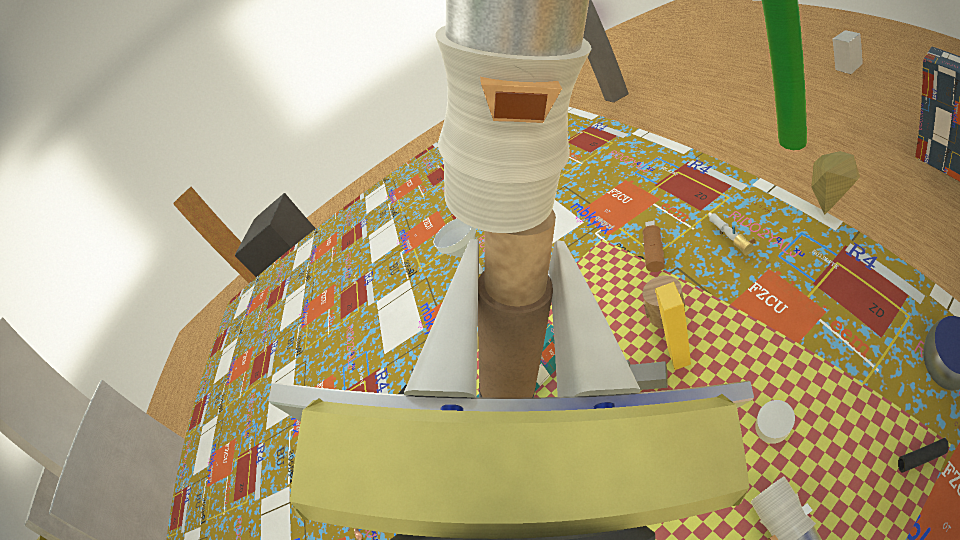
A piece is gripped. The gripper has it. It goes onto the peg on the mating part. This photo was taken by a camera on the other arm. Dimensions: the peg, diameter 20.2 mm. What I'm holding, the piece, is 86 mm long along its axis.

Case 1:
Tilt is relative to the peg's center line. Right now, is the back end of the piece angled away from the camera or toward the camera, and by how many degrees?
Toward the camera, 9 degrees

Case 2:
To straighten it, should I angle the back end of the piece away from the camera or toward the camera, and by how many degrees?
Away from the camera, 9 degrees

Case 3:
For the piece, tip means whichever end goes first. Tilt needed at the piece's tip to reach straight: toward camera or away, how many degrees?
Toward, 9°

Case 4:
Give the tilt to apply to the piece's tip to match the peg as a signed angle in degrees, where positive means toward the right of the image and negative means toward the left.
+4°

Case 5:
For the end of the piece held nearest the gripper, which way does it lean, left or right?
right

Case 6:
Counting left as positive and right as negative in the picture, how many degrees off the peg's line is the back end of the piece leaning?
-4°

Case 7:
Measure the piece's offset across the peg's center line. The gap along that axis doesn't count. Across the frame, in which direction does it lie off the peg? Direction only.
left

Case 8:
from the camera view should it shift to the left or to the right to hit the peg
to the right
